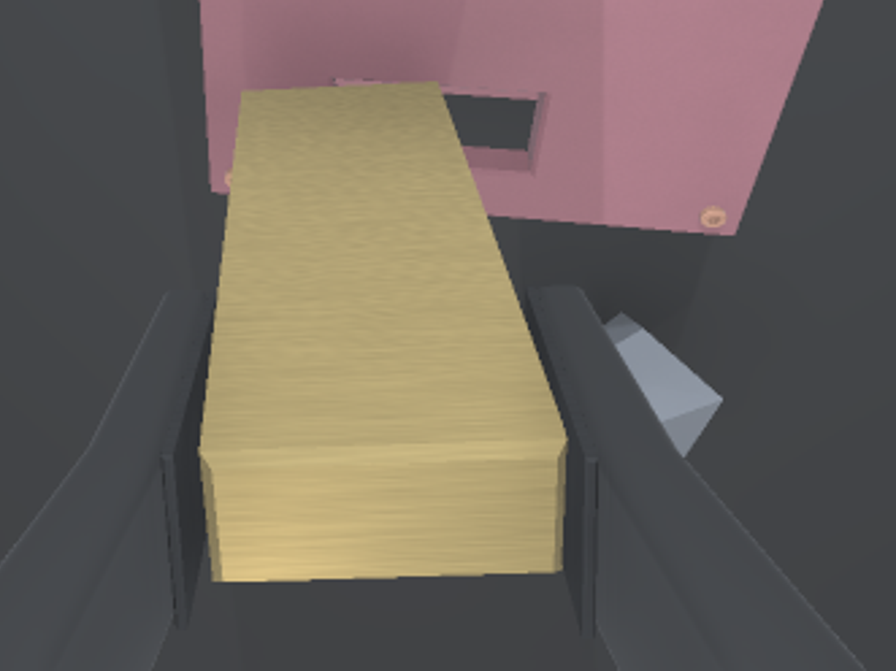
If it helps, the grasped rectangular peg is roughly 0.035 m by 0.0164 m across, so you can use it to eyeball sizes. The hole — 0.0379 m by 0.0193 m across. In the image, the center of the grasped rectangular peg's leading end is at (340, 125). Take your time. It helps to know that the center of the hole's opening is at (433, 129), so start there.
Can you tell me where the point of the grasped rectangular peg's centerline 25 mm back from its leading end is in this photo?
(348, 191)

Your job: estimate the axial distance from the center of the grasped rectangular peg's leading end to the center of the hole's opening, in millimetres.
4

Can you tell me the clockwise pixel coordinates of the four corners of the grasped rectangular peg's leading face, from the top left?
(249, 94), (429, 85), (430, 155), (254, 163)

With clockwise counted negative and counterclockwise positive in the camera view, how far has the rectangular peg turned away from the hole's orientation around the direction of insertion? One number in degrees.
+4°

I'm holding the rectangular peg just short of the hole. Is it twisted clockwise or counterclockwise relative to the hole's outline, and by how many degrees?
Counterclockwise, 4 degrees.

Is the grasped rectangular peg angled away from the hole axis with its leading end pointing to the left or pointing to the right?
Left

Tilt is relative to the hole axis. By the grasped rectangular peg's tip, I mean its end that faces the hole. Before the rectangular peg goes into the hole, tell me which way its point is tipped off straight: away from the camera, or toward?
Away

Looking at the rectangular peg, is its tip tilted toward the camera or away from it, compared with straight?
away

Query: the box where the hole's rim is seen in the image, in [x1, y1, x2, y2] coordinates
[330, 81, 546, 175]

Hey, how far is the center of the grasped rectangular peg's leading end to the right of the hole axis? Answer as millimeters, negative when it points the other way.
-17

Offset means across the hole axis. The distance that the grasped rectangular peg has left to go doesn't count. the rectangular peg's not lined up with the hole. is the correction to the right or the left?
to the right

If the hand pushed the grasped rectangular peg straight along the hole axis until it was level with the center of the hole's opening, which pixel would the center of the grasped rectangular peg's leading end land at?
(342, 111)

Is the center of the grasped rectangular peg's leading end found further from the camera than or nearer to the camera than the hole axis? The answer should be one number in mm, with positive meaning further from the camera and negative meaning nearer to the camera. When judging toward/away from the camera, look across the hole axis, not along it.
-3

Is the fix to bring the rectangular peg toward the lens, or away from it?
Away from the lens, 3 mm.
